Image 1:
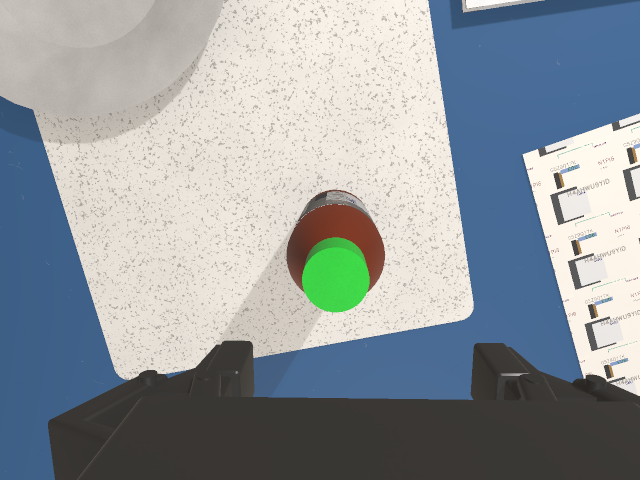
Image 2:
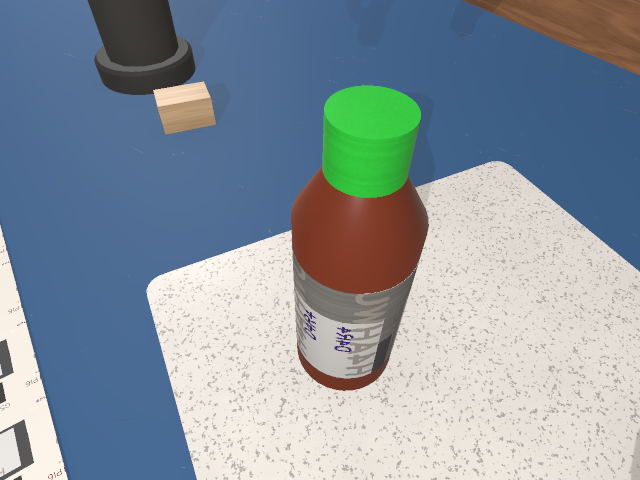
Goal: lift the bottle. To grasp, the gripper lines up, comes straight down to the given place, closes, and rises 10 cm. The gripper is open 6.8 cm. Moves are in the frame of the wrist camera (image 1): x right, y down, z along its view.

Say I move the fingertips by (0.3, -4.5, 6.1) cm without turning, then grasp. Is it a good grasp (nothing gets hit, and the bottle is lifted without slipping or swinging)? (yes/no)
no

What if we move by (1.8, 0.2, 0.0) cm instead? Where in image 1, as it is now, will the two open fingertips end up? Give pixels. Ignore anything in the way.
(311, 373) and (529, 375)

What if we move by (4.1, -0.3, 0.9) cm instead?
(379, 350) and (587, 352)

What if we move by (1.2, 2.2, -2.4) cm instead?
(287, 475) and (549, 479)

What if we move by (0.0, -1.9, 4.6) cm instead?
(269, 290) and (435, 291)
